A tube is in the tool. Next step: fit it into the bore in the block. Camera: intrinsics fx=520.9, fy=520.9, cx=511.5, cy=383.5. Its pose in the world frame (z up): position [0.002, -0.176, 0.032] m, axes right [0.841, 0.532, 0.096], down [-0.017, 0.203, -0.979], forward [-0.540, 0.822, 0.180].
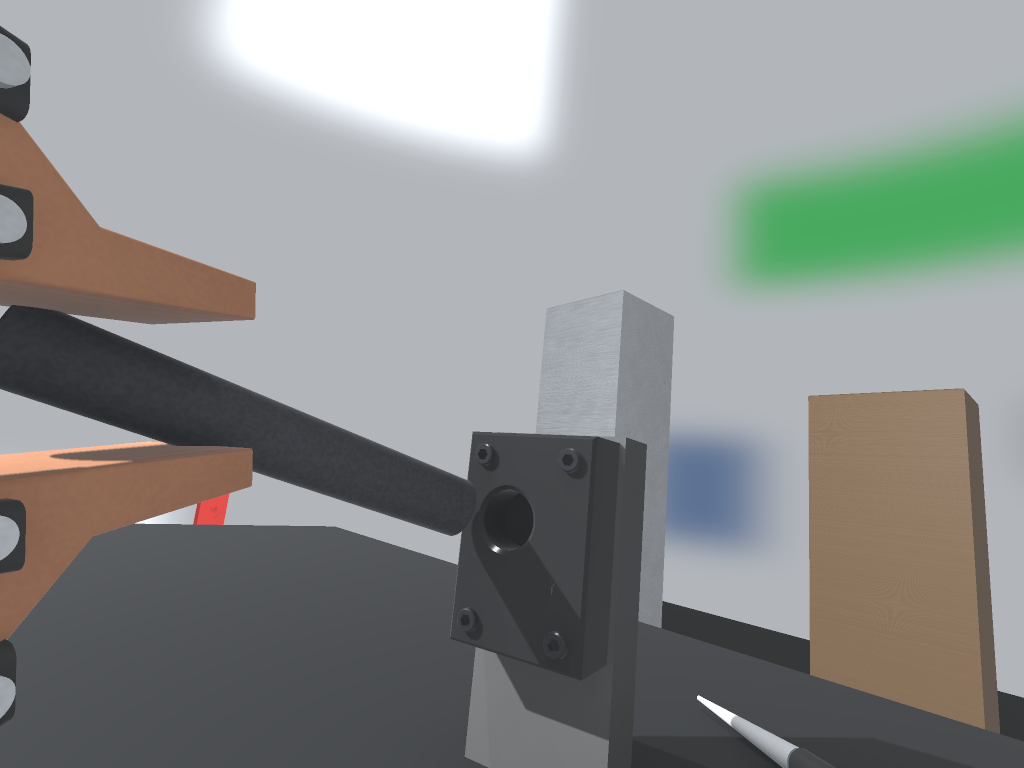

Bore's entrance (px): (505, 519)
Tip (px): (457, 507)
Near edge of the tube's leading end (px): (475, 504)
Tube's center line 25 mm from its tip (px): (360, 471)
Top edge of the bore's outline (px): (505, 489)
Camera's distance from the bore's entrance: 12.2 cm
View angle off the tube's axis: 54.9°

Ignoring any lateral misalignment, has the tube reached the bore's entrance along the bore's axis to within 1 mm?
No
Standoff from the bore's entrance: 7 mm
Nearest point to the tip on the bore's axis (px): (488, 519)
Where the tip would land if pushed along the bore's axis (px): (475, 507)

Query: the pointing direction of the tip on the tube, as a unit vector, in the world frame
[0.28, 0.93, -0.24]

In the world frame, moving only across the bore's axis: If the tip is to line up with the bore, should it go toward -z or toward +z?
-z

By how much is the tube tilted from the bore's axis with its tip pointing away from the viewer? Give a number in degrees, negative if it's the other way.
-15.2

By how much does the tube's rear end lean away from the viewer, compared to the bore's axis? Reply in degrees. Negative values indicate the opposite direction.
15.2

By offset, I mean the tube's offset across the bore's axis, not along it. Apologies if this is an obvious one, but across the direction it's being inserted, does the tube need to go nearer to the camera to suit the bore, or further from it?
nearer

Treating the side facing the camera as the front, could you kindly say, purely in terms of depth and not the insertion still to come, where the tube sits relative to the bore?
Behind it

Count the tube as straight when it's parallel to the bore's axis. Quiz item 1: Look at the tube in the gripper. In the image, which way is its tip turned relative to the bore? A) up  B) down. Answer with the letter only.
B

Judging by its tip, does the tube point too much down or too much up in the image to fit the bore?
down

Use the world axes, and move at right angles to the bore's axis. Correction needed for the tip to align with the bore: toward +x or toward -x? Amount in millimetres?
9 mm +x

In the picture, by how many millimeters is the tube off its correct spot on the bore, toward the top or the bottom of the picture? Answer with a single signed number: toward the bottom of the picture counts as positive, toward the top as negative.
-3 mm

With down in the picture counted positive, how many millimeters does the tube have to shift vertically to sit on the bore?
3 mm
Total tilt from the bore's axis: 21.7°
